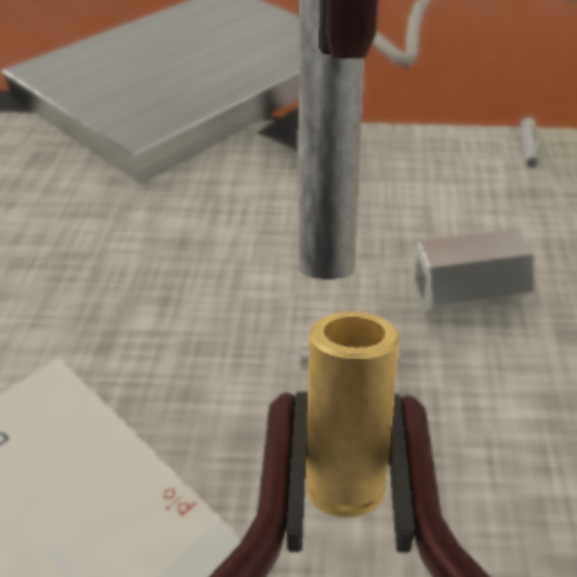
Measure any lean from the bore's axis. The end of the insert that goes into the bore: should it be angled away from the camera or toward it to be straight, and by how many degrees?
Away from the camera, 2°
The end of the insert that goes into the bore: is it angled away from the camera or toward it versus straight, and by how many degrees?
Toward the camera, 2°
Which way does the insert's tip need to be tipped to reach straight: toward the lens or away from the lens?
Away from the lens, by 2°.
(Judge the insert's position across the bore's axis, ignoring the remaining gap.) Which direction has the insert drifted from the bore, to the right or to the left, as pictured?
It has drifted to the left.
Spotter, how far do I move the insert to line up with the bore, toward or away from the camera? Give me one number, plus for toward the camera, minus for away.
-1.1 mm
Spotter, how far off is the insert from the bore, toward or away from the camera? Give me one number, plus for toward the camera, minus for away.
+1.1 mm
